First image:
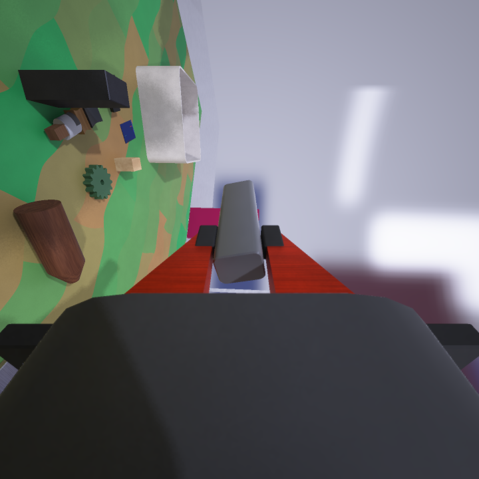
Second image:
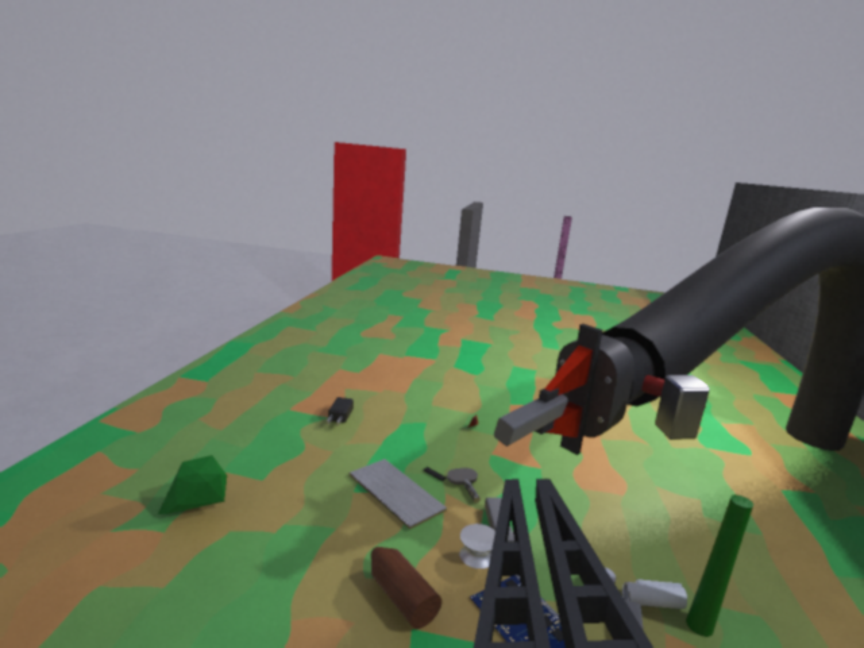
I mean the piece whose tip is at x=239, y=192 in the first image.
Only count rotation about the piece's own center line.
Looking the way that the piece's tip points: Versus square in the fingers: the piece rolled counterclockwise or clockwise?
Counterclockwise
